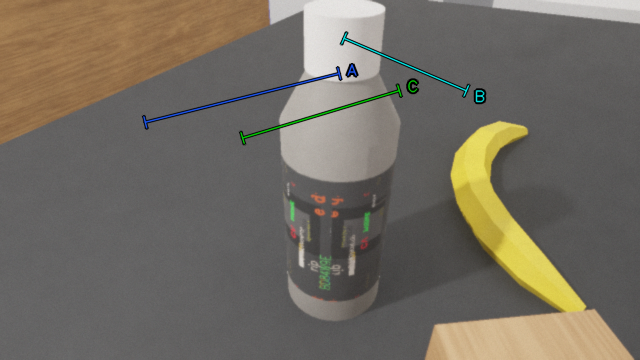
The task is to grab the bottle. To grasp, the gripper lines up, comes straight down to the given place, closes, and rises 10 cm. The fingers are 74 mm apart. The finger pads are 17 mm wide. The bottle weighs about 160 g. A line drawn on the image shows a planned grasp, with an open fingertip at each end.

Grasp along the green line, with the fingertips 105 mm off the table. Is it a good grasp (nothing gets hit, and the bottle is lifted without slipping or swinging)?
Yes
